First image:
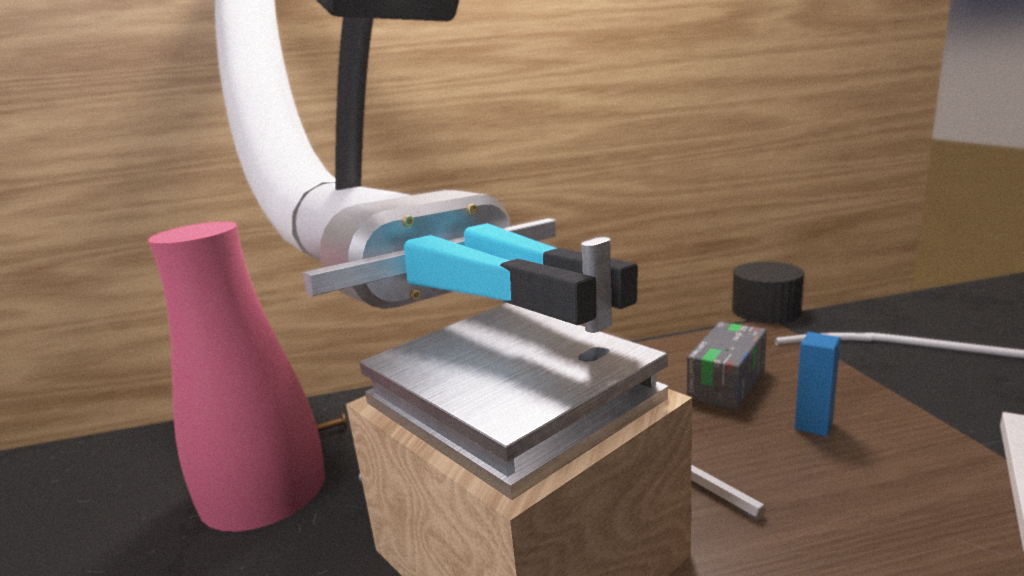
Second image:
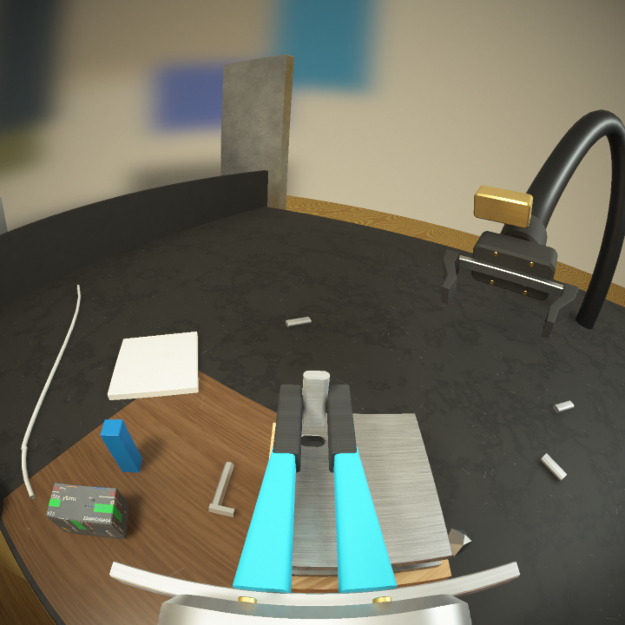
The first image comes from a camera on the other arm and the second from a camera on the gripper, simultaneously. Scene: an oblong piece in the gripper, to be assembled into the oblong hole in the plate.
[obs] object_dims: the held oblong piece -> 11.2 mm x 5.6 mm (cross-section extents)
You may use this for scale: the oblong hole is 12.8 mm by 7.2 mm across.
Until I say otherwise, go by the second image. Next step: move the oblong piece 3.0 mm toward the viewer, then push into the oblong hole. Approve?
Yes. It's already straight, so go ahead.
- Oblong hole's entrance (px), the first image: [593, 354]
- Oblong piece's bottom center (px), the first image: [598, 327]
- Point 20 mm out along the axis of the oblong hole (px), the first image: [590, 301]
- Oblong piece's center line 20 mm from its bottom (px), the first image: [596, 272]
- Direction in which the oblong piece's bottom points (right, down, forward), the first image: [0.08, 0.94, 0.33]
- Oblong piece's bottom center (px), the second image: [313, 422]
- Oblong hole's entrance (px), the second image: [312, 440]
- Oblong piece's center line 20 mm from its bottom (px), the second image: [315, 393]
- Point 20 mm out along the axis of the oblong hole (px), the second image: [314, 414]
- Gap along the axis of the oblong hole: 11.2 mm
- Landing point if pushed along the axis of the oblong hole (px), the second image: [312, 436]
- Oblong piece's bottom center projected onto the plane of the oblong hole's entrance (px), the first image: [600, 356]
